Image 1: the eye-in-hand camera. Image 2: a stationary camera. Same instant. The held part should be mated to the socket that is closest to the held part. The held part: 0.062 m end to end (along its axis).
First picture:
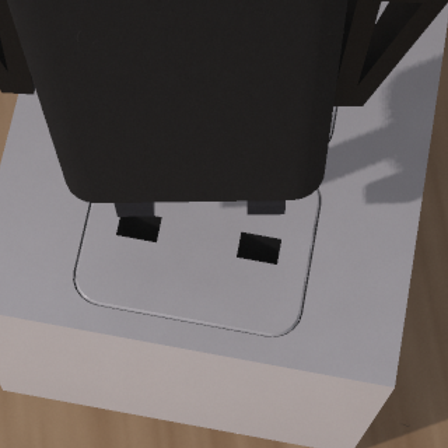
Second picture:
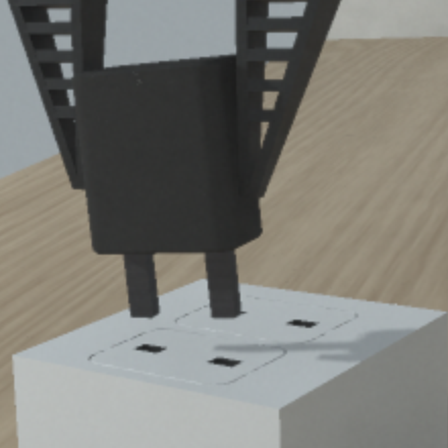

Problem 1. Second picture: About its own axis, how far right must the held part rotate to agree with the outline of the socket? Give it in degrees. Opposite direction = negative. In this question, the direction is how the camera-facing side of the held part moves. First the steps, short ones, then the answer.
Across its leading end, its midline runs from [134, 316] to [238, 317]
Matched to the socket, that would run from [139, 314] to [234, 319]
So it's rolled about 9° right
Final answer: -9
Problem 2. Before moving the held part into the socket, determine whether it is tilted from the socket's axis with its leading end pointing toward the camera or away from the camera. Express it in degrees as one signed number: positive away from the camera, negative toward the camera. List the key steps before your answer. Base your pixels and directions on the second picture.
If it were straight, the held part would be seen about 74° from end-on
It's seen about 77° from end-on
Its upper end leans 77 - 74 = 3° away from the camera, so its leading end points toward the camera
Final answer: -3
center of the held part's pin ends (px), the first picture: [201, 206]
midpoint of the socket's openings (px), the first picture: [199, 237]
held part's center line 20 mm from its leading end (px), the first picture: [194, 128]
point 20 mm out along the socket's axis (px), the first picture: [203, 170]
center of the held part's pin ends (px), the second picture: [185, 316]
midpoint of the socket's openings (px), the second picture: [186, 355]
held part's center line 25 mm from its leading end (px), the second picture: [174, 216]
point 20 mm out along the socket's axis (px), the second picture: [183, 276]
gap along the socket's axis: 9.7 mm
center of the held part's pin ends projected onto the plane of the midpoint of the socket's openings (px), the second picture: [186, 355]
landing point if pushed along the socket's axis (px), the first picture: [199, 237]
